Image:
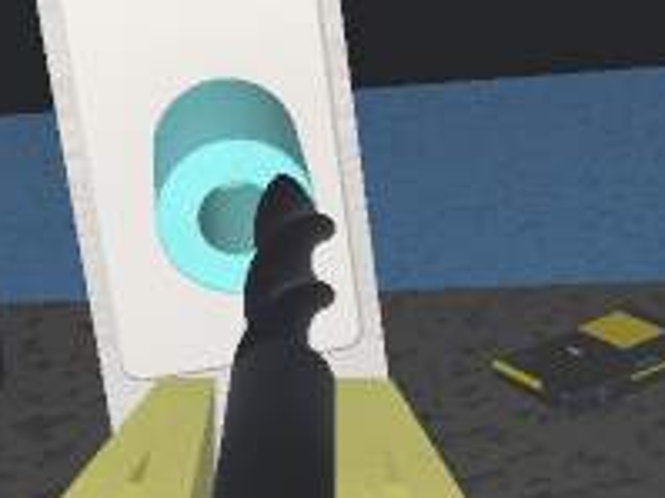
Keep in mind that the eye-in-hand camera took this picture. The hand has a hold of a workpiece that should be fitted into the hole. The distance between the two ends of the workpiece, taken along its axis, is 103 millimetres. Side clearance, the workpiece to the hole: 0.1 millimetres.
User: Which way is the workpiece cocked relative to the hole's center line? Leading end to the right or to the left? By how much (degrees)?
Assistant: right, 5.3 degrees
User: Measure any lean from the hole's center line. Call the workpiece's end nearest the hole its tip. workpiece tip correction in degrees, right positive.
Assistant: -5.3
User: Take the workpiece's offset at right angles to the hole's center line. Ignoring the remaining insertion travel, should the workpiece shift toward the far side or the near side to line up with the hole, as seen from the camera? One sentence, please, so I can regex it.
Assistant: It should shift toward the far side.
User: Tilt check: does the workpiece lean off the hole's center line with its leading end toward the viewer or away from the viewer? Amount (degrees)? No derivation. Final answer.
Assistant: away, 4.2 degrees
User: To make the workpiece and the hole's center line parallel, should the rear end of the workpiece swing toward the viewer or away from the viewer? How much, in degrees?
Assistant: away, 4.2 degrees
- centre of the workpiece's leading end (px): x=296, y=208
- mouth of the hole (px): x=237, y=217
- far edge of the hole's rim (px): x=244, y=254
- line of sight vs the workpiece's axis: 16.2 degrees
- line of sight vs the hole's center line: 19.8 degrees
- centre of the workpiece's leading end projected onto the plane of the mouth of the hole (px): x=289, y=180
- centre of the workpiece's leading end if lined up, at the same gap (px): x=242, y=247
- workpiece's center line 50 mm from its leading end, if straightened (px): x=341, y=385
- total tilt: 6.8 degrees
